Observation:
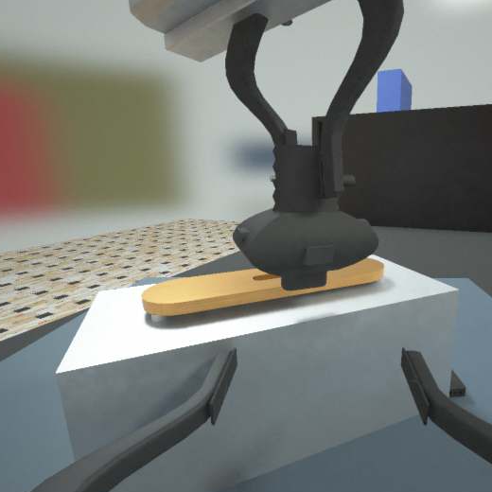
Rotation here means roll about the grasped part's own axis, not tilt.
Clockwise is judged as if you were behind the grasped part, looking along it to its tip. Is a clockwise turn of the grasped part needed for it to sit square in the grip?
no
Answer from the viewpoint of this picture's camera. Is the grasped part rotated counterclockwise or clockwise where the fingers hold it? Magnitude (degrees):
clockwise, 30.4°
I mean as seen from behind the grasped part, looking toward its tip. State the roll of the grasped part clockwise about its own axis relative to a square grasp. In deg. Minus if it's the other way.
30.4
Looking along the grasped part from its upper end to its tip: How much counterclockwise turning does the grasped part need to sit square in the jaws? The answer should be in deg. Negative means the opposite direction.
30.4
